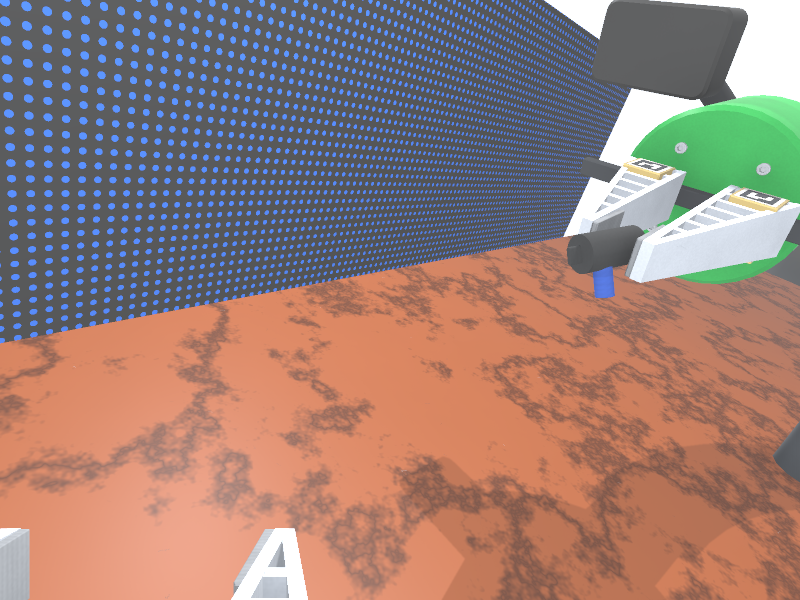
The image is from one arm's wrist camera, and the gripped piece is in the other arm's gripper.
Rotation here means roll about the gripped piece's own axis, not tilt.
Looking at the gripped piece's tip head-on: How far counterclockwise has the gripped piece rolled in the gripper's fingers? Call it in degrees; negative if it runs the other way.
27.4
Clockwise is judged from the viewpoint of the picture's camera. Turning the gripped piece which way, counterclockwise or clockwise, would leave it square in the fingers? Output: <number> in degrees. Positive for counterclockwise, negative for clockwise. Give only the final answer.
-27.4
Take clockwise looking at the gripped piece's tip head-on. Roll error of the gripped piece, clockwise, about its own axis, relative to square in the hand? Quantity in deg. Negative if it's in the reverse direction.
-27.4
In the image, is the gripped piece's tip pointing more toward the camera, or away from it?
Toward
